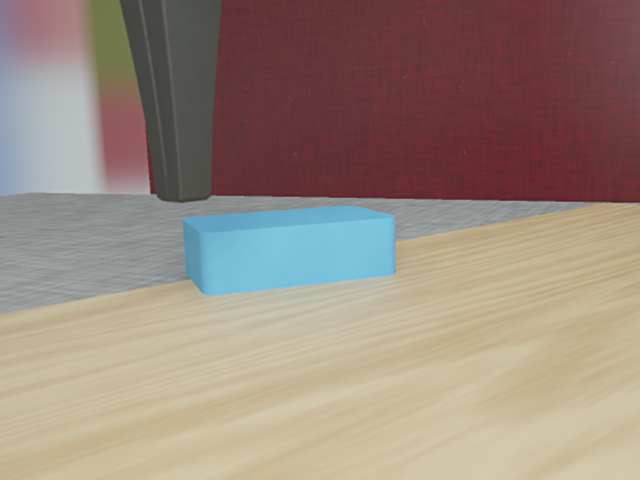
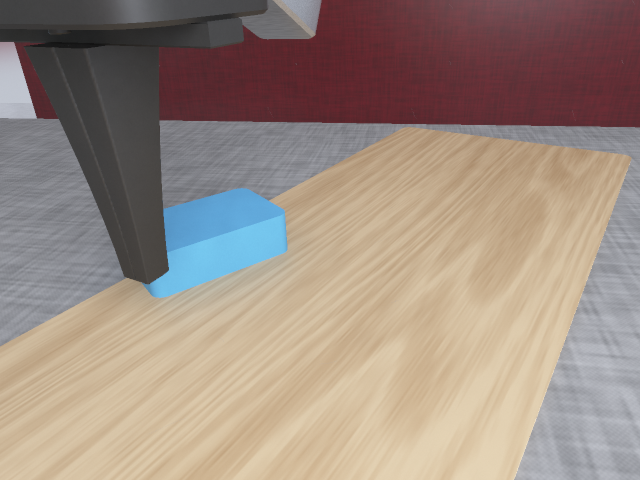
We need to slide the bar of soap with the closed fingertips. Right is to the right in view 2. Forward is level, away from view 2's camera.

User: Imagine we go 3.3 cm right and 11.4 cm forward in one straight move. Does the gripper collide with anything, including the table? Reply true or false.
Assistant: false
